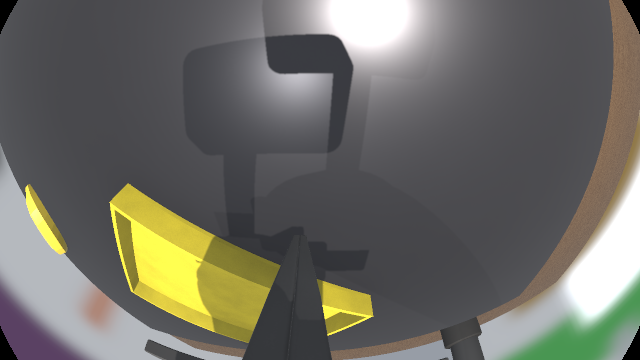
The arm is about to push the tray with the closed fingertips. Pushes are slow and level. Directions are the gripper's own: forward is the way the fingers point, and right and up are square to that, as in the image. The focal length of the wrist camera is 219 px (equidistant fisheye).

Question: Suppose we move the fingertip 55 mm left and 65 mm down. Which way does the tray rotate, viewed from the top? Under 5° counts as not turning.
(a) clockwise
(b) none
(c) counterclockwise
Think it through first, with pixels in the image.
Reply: The push goes from (300, 239) to (237, 288).
In the image, it goes mostly left.
The center of mass is at (224, 299).
The push's line passes through the center of mass.
Pushing left, through the center of mass, slides it with almost no turn.
Answer: b
